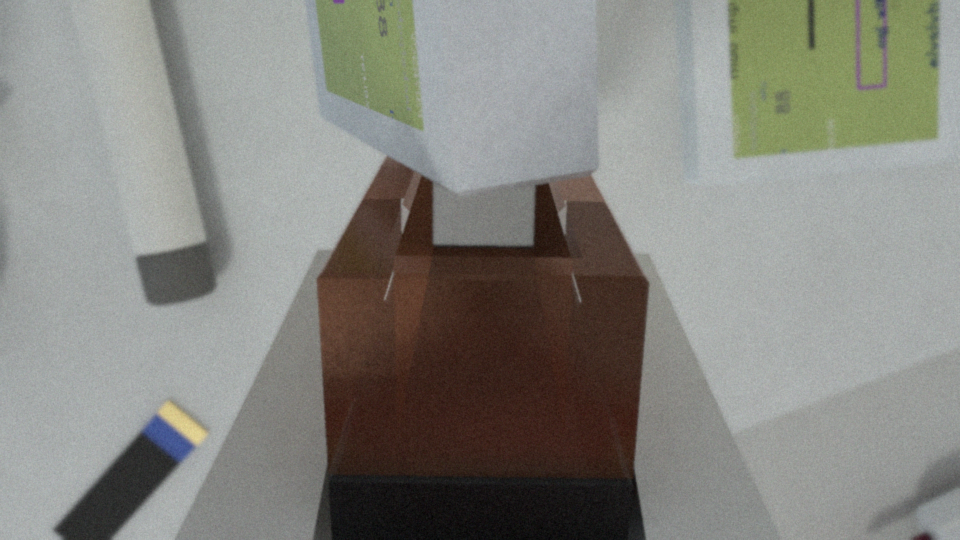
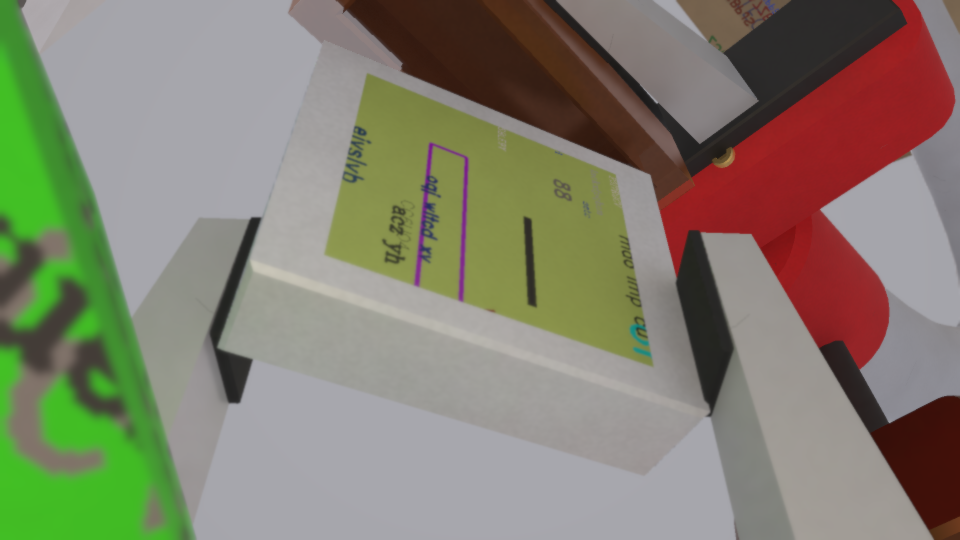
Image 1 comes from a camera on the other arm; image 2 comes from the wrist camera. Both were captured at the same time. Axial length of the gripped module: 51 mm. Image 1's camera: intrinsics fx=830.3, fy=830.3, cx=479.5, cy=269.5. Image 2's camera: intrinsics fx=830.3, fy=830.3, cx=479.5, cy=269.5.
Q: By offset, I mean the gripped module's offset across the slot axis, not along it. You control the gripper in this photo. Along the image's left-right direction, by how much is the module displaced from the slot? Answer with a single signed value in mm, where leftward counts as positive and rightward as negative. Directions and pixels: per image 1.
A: +6.6 mm

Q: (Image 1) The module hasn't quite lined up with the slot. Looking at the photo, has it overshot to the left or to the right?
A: It has overshot to the left.

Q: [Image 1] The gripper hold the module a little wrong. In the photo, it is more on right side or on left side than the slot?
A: Left side

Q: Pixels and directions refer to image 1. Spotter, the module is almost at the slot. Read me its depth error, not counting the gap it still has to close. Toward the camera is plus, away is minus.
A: -0.7 mm

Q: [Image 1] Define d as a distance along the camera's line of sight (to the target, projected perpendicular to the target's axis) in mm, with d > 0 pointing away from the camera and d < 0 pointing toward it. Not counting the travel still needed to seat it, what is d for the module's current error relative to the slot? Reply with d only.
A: 0.7

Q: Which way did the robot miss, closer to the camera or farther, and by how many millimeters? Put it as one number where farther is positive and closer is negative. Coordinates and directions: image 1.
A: +0.7 mm

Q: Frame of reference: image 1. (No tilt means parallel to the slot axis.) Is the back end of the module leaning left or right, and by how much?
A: Left, 4°

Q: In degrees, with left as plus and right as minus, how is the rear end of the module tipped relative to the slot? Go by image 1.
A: +4°

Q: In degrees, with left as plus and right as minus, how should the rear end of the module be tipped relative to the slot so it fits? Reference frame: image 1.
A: -4°
